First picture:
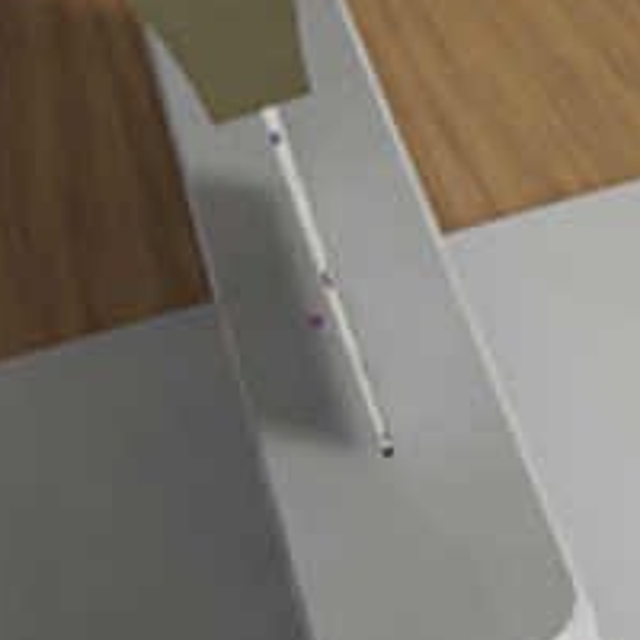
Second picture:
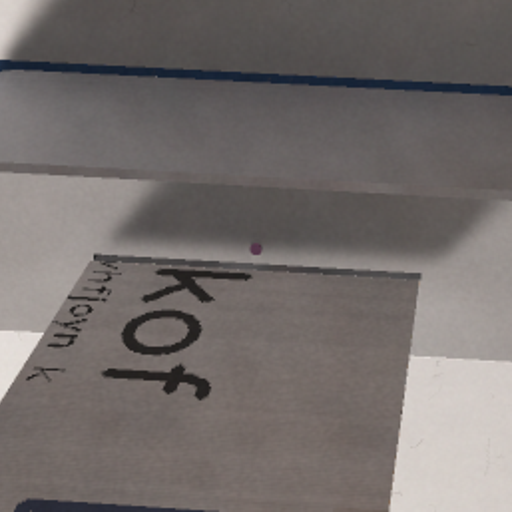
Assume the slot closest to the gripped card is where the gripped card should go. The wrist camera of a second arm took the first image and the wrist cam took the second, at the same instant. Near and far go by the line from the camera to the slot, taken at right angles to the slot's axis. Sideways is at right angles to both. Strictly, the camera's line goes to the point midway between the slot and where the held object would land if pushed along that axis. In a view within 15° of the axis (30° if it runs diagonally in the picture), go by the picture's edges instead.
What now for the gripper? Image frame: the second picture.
It's lined up and straight, so push it straight in.

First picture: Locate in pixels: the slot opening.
x=342, y=314

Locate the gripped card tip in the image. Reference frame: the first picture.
x=339, y=307

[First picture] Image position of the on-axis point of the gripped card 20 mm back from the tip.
x=300, y=198

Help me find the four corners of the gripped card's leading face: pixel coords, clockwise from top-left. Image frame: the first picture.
x=298, y=192, x=304, y=190, x=388, y=439, x=381, y=441

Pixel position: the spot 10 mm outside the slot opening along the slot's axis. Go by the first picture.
x=323, y=261

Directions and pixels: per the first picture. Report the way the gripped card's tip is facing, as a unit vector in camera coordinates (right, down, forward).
[0.21, 0.75, 0.63]

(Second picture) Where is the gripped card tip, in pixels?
x=254, y=272

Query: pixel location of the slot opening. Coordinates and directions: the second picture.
x=256, y=267

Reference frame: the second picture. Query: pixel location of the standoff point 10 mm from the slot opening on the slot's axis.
x=242, y=303

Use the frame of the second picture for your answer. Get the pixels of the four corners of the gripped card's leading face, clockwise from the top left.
x=99, y=260, x=410, y=279, x=410, y=283, x=99, y=265

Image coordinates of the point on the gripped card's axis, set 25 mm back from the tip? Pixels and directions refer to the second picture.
x=215, y=372

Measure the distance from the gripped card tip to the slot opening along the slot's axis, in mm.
1.4

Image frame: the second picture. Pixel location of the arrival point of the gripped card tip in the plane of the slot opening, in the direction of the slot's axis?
x=255, y=267

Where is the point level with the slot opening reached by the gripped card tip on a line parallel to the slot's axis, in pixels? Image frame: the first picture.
x=342, y=314

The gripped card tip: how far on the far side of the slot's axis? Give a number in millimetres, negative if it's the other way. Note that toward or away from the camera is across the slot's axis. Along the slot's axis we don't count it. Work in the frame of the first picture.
-0.1
